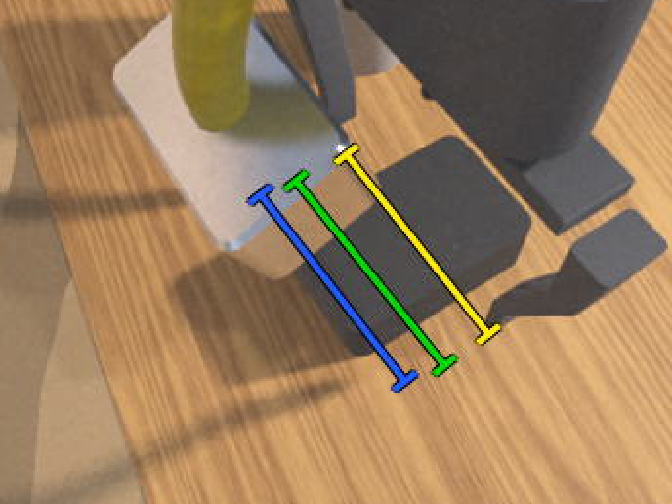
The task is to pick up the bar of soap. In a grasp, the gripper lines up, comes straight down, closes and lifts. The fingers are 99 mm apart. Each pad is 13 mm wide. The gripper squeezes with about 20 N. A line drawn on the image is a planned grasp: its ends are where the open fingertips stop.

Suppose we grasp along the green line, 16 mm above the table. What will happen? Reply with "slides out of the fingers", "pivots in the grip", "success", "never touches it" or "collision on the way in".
success
